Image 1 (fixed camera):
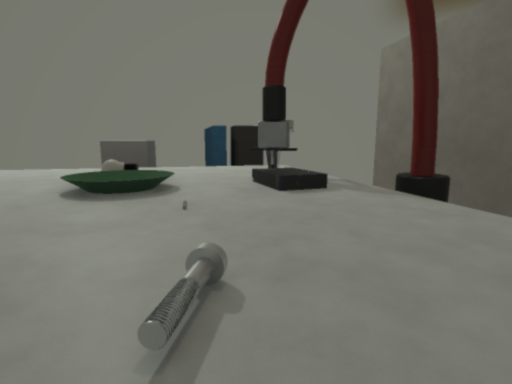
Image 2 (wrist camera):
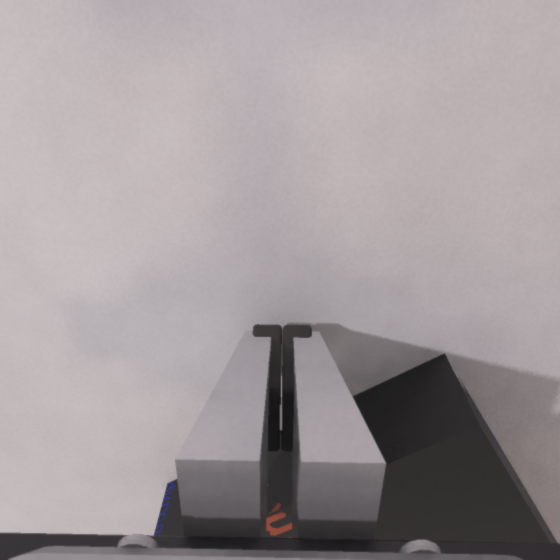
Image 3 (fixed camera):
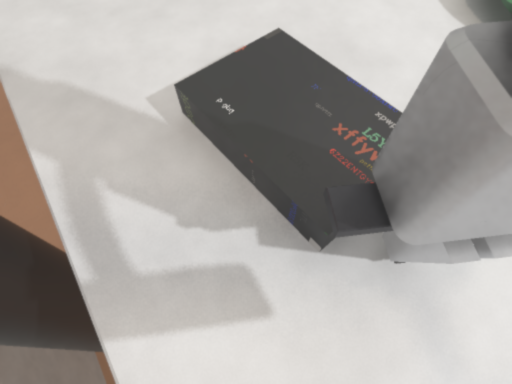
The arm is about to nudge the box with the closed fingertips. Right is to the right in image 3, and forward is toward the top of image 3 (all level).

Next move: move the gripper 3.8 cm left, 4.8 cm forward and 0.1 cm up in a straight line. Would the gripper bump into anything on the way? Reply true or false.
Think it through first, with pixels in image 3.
Path of the gripper's tip: (401, 247) to (319, 171)
Height above the table: 0.8 cm to 0.8 cm
After 1.2 cm, a finger hits the box at (370, 197).
Answer: true
